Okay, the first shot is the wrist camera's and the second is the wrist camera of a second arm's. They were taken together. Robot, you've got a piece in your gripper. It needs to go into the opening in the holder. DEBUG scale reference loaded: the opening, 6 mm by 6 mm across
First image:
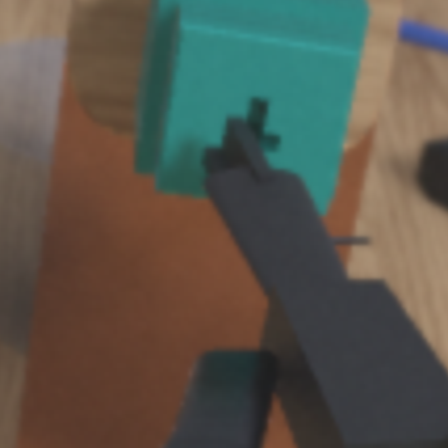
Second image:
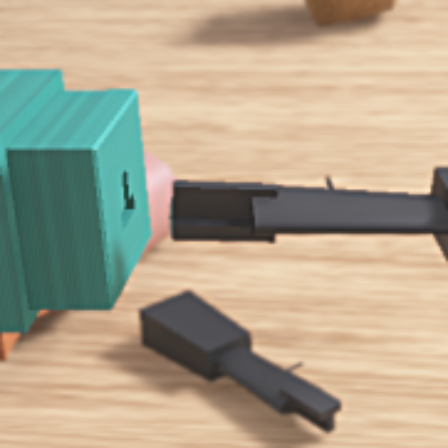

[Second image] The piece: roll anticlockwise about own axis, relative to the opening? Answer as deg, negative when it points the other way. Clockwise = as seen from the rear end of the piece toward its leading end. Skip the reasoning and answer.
1
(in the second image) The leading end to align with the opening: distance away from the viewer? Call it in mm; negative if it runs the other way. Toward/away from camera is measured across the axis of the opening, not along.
2.9
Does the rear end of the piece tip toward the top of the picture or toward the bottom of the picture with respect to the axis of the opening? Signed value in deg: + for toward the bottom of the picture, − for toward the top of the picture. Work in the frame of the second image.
1
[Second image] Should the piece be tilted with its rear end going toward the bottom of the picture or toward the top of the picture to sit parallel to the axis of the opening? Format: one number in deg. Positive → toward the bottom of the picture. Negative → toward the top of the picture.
-1
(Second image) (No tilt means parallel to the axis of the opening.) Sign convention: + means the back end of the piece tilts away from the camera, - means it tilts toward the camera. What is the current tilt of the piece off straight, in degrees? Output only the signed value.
+17
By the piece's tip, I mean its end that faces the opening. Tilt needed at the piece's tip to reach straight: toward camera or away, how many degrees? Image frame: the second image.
Away, 17°
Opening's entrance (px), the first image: [255, 124]
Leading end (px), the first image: [230, 138]
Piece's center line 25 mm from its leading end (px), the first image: [300, 272]
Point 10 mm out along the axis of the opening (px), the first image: [260, 158]
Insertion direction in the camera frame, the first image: [-0.14, -0.46, 0.88]
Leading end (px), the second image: [171, 206]
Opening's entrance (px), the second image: [126, 196]
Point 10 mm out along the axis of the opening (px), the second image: [211, 196]
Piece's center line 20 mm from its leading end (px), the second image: [344, 211]
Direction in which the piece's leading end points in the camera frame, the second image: [-0.99, -0.03, -0.17]
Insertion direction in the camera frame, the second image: [-0.99, 0.00, 0.13]
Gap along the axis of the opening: 6.0 mm
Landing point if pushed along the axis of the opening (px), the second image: [120, 206]
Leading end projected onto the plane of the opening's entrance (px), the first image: [228, 118]
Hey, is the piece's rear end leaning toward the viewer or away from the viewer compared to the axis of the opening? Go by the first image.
Away
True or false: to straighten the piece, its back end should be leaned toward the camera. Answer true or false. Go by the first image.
true
